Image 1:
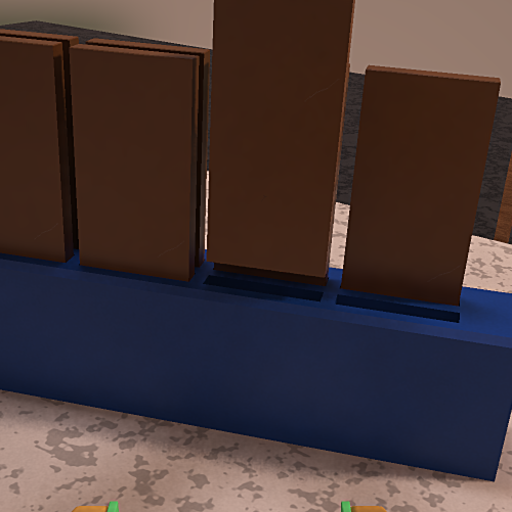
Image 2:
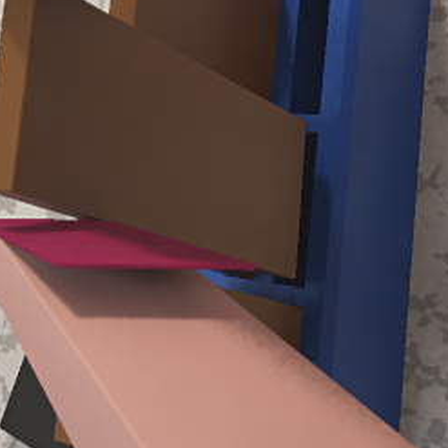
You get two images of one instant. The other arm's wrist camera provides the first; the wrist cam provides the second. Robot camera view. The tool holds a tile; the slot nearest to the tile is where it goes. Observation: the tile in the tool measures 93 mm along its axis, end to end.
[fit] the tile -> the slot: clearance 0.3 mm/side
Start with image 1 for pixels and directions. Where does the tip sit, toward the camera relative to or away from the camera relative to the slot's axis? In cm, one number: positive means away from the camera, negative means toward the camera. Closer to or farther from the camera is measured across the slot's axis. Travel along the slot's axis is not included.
-0.10
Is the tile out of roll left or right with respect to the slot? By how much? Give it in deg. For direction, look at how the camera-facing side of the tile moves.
right, 1°
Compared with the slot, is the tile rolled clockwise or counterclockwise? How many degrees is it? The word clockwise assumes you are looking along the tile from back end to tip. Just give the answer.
counterclockwise, 1°
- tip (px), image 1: (266,265)
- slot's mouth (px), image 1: (263,288)
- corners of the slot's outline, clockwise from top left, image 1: (208,274), (323,292), (320,301), (202,283)
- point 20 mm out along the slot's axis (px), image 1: (267,215)
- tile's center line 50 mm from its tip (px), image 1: (280,62)
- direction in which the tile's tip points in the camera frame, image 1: [-0.05, 0.89, 0.45]
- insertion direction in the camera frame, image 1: [-0.05, 0.89, 0.45]
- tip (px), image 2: (286,198)
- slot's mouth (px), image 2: (295,207)
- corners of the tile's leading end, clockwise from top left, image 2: (277,121), (306,122), (295,279), (266,275)
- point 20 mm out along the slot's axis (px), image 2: (252,189)
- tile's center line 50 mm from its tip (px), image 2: (161,145)
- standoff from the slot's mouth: 0.68 cm
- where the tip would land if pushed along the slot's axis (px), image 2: (300,204)
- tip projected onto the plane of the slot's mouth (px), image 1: (265,289)
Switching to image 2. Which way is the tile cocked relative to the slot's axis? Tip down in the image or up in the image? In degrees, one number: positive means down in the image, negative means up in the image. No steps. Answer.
0
